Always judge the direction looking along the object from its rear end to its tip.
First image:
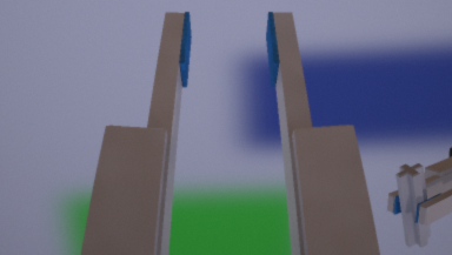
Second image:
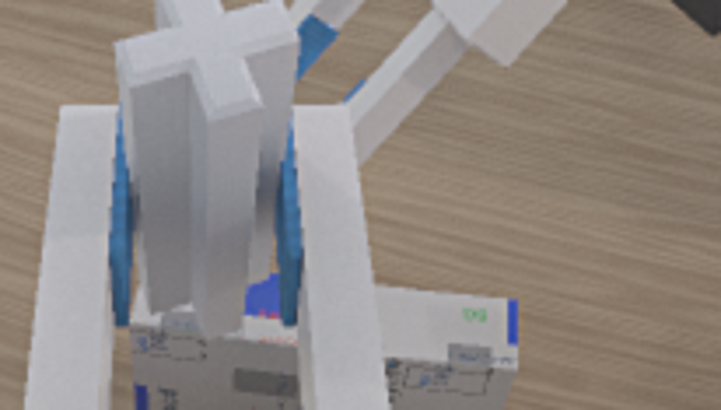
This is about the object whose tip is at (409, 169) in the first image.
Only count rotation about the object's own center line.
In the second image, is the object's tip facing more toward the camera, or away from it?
away
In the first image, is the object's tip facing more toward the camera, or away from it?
toward
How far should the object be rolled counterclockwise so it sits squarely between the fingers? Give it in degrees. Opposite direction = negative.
-18.2
